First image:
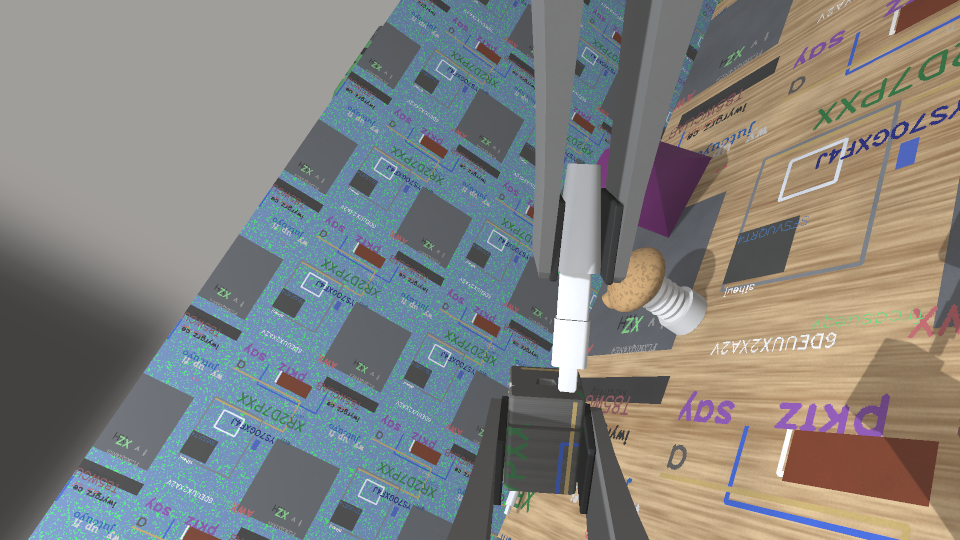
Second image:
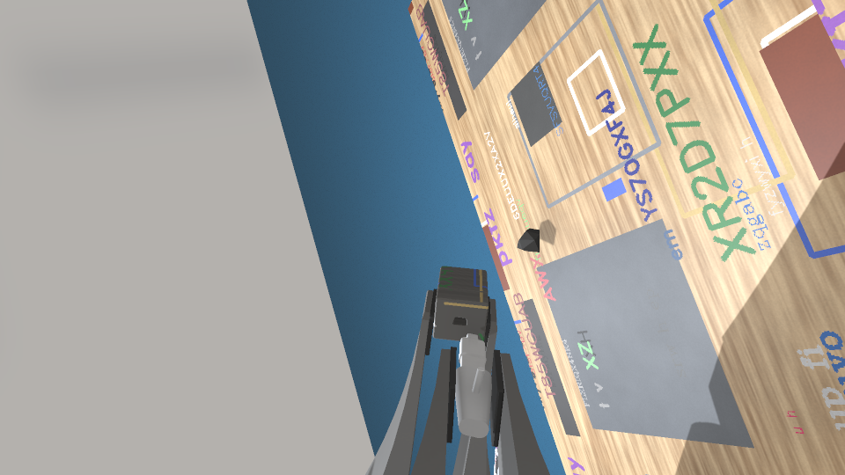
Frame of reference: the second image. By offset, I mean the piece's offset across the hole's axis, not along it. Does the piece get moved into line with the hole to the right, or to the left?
left
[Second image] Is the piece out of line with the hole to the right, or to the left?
right
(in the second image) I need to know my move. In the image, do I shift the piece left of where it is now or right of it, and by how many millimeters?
Left of it, 3.8 mm
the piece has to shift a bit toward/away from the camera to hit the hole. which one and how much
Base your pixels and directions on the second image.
toward, 4.7 mm
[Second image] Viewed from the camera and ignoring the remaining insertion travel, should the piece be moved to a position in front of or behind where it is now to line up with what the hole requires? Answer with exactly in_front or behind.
in_front
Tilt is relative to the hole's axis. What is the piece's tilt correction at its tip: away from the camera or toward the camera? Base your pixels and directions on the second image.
The tip needs 8° toward the camera.
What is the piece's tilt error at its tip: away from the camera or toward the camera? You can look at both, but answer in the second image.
The tip is off by 8° away from the camera.
